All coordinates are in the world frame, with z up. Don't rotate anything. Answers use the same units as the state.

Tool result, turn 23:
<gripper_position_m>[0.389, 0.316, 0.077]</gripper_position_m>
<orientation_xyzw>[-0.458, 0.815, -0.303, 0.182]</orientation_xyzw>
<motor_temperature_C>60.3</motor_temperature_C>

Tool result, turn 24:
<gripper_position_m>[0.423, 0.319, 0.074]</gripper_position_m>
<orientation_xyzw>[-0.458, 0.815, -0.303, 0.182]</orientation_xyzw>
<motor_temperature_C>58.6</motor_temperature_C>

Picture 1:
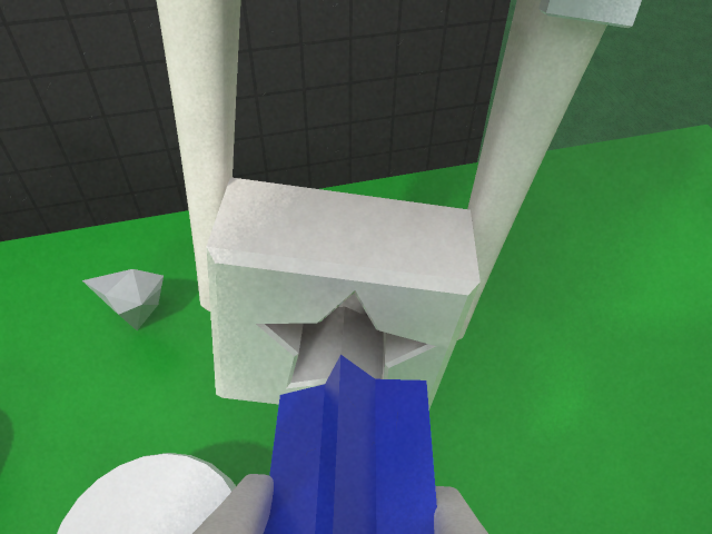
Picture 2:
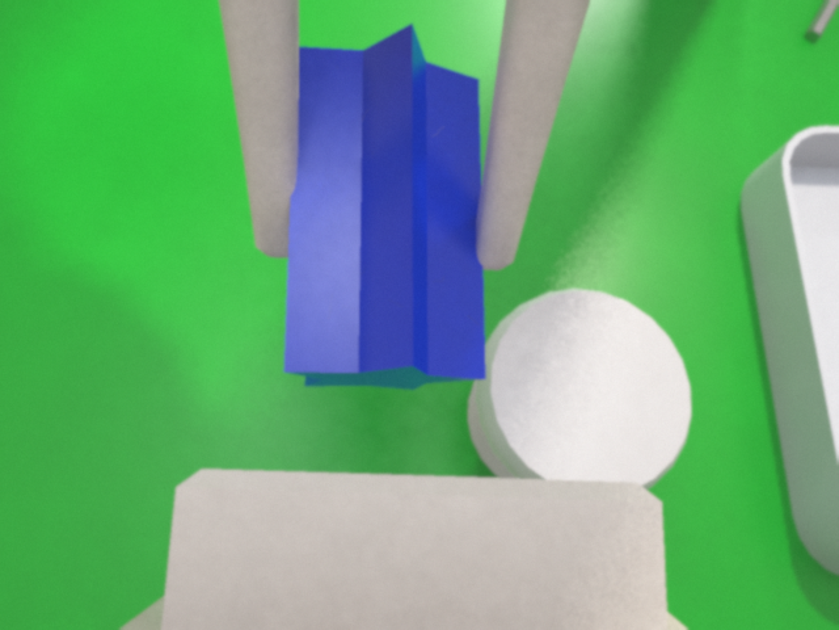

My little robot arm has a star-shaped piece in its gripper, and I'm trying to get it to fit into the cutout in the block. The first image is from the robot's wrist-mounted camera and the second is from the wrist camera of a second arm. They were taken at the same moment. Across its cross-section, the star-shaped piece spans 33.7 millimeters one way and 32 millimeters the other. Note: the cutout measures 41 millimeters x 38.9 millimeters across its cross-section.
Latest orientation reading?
[-0.458, 0.815, -0.303, 0.182]
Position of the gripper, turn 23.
[0.389, 0.316, 0.077]
